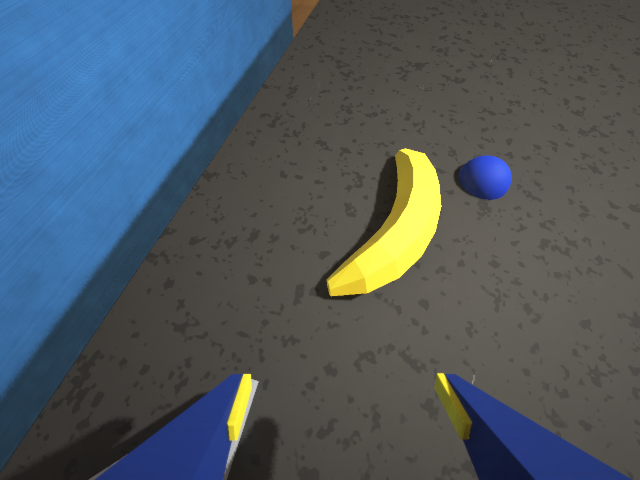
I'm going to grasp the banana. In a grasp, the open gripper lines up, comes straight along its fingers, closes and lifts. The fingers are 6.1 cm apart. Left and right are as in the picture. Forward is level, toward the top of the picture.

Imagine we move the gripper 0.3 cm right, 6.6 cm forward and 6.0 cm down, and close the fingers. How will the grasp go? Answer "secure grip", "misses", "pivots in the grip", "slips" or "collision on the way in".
collision on the way in
